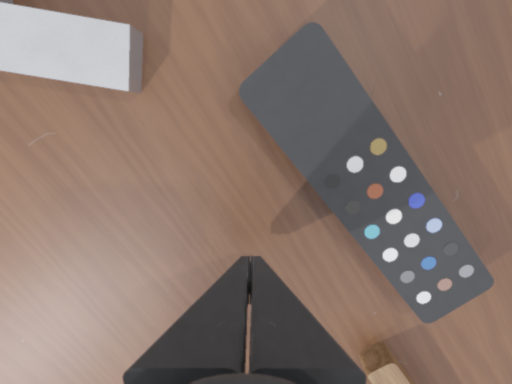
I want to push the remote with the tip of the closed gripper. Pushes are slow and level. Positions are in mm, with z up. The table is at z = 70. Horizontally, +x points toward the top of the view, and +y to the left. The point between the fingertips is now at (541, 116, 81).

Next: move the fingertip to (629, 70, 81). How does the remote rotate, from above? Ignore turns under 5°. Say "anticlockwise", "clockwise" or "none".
clockwise

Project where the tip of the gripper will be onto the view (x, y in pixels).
(359, 74)

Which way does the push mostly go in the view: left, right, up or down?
up
